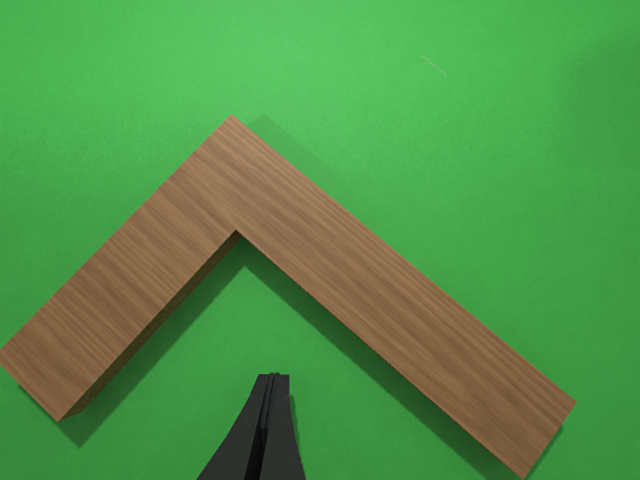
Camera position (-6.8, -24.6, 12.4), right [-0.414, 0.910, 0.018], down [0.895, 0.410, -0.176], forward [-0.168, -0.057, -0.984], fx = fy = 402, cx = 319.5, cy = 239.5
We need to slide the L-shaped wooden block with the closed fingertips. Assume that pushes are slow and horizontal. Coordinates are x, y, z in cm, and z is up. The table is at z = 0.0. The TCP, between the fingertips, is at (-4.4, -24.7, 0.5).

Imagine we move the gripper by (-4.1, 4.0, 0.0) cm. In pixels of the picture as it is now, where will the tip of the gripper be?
(459, 315)

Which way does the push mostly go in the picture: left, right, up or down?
right

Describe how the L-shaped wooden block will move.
It slides, and turns counterclockwise by about 20° (seen from above).

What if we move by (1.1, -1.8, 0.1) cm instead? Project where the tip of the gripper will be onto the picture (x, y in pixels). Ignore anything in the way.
(197, 402)

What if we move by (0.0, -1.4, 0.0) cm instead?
(229, 368)
